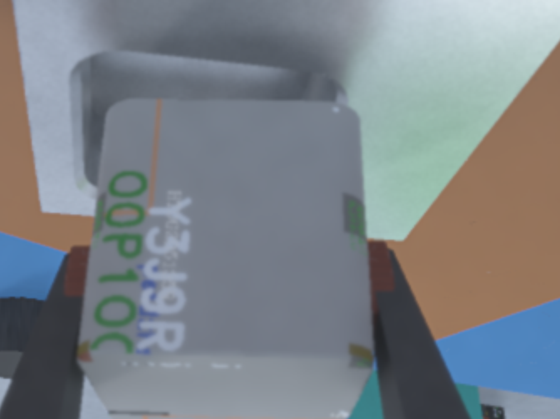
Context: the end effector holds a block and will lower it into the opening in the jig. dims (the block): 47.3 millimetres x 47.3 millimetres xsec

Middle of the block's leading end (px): (233, 171)
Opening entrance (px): (200, 147)
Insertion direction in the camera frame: [0.00, -0.91, 0.42]
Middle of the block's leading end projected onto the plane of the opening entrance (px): (233, 141)
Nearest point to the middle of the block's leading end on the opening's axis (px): (199, 176)

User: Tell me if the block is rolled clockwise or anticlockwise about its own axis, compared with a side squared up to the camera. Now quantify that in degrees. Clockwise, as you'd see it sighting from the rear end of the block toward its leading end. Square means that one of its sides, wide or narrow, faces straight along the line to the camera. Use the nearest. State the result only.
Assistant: 1.1 degrees anticlockwise

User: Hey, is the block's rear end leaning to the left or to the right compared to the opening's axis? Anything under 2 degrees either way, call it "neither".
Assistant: neither

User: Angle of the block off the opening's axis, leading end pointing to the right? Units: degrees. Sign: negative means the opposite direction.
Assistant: 1.4

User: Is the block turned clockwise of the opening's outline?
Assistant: No.

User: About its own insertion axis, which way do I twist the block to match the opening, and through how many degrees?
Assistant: Clockwise, through 9.4 degrees.

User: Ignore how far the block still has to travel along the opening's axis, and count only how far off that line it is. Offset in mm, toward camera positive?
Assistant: 2.2 mm

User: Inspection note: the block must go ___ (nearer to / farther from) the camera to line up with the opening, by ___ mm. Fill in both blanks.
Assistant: Farther from, 2.2 mm
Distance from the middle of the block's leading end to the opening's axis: 7.3 mm
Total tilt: 1.4 degrees
